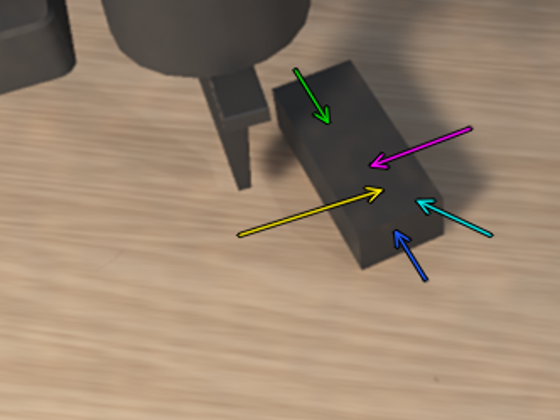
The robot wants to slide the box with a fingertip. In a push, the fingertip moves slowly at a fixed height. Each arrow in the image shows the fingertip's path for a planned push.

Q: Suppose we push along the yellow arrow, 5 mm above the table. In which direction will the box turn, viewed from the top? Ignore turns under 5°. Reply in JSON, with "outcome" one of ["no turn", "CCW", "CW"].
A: {"outcome": "CCW"}
